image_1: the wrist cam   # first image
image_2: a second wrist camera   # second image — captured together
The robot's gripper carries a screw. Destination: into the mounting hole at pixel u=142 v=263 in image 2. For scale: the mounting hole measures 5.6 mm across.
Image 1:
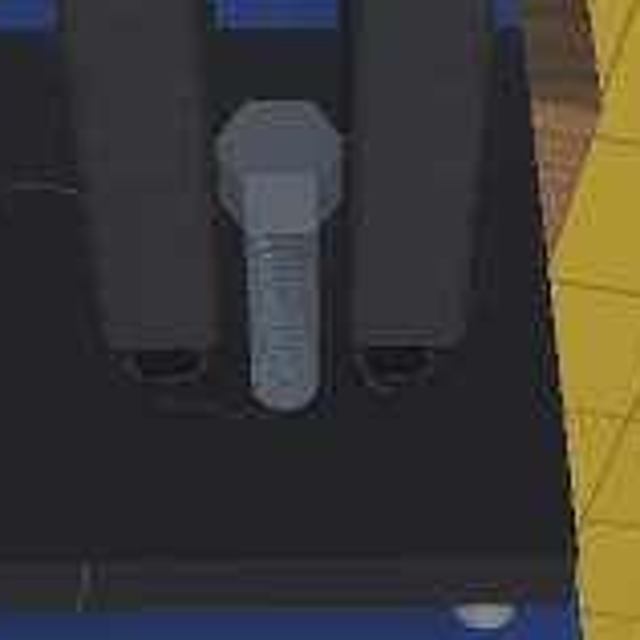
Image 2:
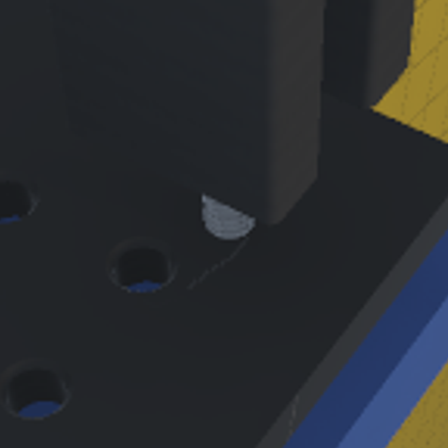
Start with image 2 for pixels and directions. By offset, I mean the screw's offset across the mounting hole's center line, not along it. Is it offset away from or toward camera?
Away
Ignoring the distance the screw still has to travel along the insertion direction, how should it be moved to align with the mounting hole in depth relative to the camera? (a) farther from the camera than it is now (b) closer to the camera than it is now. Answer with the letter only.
b
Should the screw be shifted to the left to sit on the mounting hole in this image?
Yes
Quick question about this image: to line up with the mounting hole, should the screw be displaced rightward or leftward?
It should be displaced leftward.
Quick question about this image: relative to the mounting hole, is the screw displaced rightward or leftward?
It's displaced rightward.
